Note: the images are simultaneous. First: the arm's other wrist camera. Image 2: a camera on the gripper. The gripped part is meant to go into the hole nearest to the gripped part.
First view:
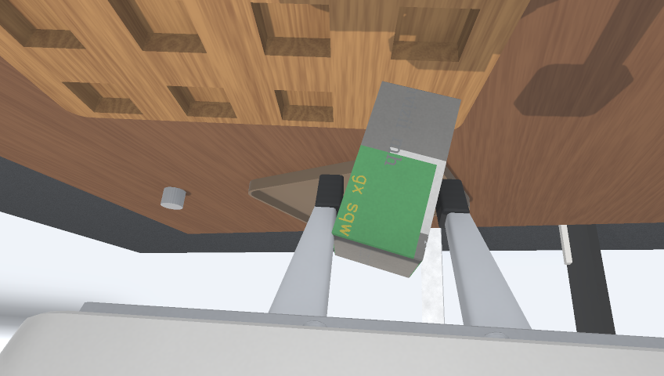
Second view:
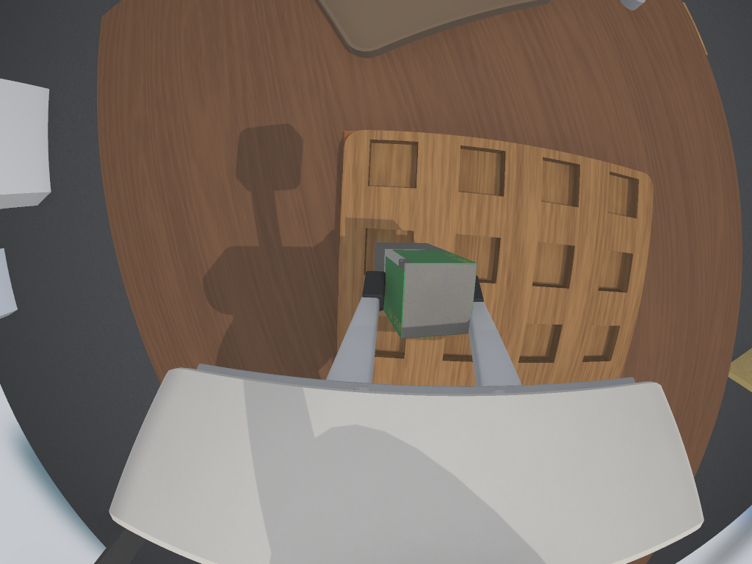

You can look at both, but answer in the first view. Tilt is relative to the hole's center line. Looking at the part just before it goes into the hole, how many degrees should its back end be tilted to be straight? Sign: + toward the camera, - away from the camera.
-4°

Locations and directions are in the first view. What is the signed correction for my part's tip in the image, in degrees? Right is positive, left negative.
-14°

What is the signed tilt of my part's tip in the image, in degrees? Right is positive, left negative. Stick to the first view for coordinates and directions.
14°

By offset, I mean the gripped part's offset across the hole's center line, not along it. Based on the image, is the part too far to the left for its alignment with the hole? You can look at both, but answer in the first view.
Yes

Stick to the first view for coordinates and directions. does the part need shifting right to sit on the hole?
yes

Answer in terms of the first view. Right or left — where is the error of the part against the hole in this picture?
Left

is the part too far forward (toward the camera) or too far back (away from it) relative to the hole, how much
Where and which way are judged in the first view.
too far forward, 4.1 mm
